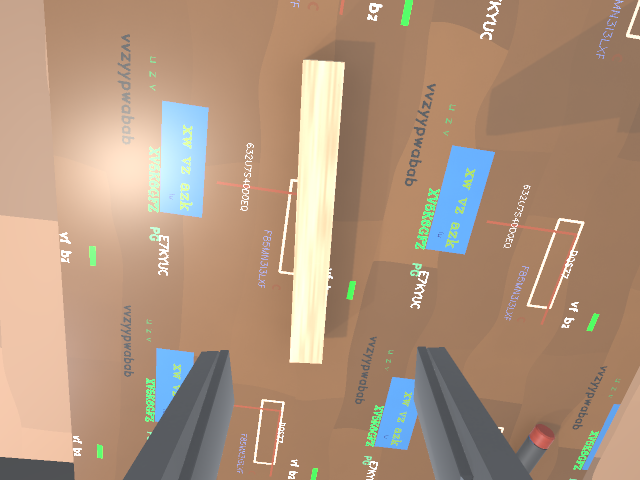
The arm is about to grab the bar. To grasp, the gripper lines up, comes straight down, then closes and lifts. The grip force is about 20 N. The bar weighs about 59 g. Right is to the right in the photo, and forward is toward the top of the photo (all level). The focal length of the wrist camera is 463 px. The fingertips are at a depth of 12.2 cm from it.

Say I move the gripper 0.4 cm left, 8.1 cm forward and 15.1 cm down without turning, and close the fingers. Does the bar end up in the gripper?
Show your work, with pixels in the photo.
Open fingertips: [265, 47] and [361, 45]
Their height above the table: 1.6 cm
Way in: clear.
The fingers overlap it by 1.1 cm from their tips.
Width at the pads: 1.9 cm
Once gripped, the pads press on it head-on.
Weight: about 59 g
Center of mass: [313, 223], 8.8 cm horizontally from the middle of where it's gripped
The pads can hold that.
Answer: Yes
